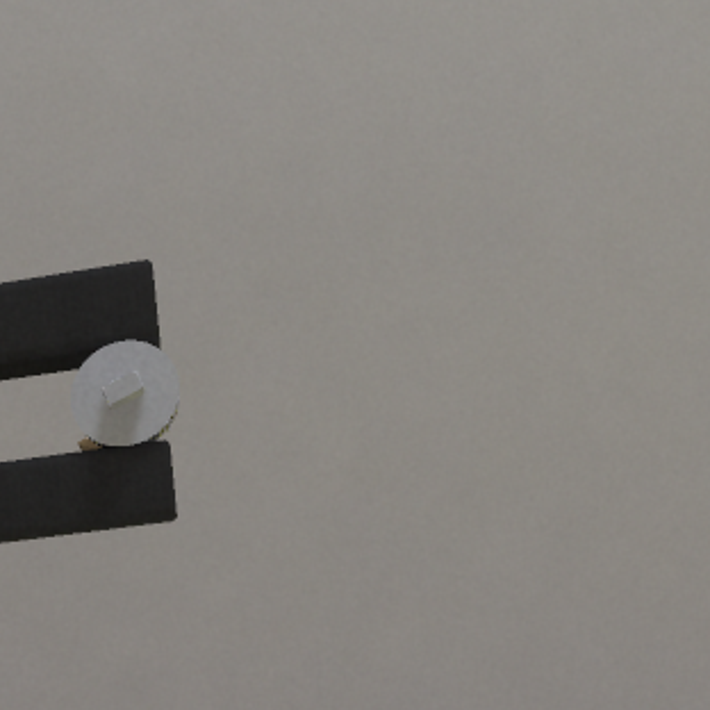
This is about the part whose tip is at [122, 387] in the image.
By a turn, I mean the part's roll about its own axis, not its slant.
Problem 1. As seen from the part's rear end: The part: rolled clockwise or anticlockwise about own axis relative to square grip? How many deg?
19° clockwise
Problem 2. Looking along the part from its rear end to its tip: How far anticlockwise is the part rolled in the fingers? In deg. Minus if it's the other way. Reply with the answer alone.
-19
